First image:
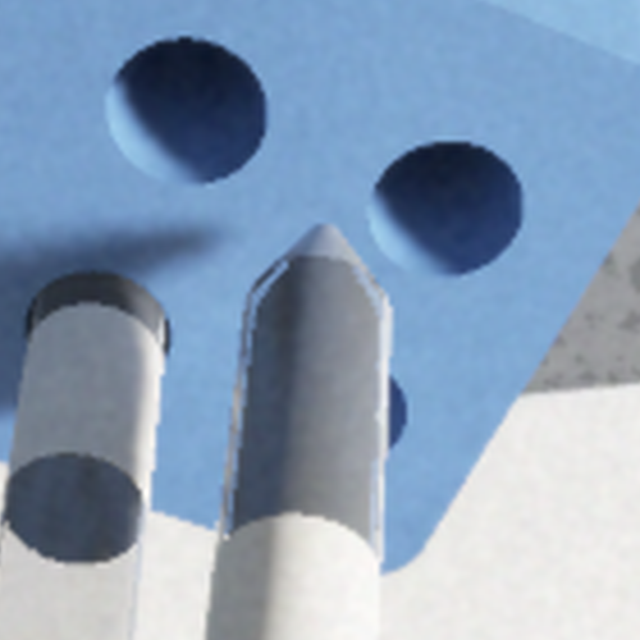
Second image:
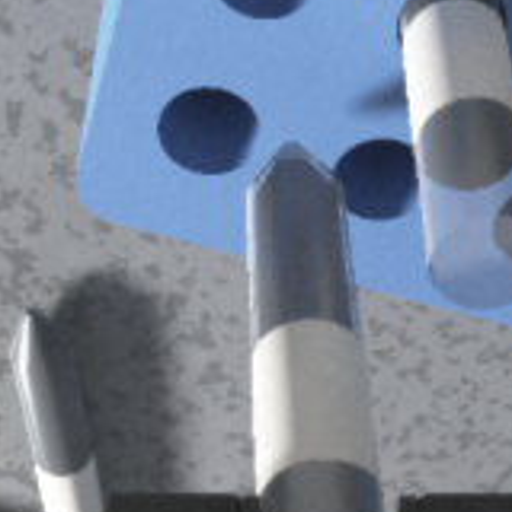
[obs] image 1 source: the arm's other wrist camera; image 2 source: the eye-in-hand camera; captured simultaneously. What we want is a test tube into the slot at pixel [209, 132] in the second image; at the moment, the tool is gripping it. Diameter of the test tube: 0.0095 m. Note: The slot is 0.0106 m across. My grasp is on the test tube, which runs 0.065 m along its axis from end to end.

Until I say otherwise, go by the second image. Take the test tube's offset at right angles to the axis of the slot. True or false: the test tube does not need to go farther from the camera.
False
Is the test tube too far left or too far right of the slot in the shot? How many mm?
Right, 8 mm
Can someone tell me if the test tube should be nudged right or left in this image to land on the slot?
It should be nudged left.
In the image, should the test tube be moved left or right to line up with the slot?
Left
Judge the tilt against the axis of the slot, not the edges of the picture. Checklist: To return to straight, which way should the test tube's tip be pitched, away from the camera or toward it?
The tip should be pitched 2° toward the camera.
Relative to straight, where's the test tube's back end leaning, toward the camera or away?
It's leaning toward the camera.
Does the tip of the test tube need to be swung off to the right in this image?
Yes.
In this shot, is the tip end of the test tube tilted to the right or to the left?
It's tilted to the left.
